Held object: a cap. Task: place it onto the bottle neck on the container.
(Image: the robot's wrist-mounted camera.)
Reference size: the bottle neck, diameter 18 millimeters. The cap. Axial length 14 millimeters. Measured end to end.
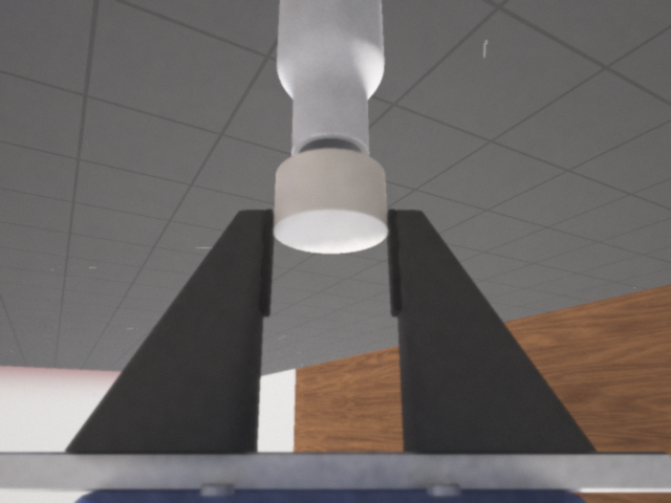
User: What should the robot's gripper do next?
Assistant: It's lined up and straight, so push it straight on.
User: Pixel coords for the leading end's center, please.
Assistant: [330, 177]
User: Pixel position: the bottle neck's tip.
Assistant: [330, 156]
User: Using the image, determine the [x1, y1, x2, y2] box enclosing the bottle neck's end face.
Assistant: [291, 133, 369, 175]
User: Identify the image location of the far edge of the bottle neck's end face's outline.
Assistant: [330, 175]
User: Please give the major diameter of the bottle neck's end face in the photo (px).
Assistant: 78 px
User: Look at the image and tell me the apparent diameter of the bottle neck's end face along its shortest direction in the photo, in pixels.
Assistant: 41 px
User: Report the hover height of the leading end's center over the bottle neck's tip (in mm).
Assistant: 6 mm
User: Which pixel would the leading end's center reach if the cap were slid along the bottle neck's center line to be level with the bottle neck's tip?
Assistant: [330, 155]
